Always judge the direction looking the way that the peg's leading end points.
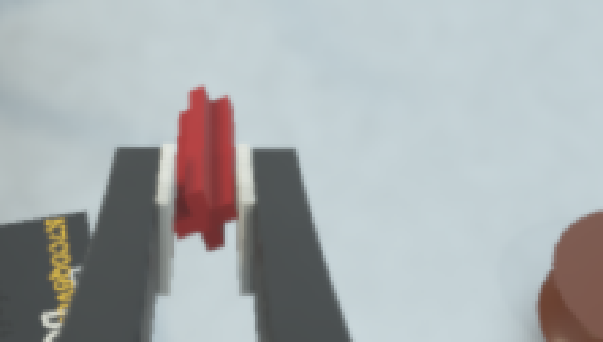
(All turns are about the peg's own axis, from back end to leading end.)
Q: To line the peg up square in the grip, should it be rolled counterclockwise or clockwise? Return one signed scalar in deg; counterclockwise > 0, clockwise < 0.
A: -21.4

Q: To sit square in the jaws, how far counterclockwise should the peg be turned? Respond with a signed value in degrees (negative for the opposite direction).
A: -21.4
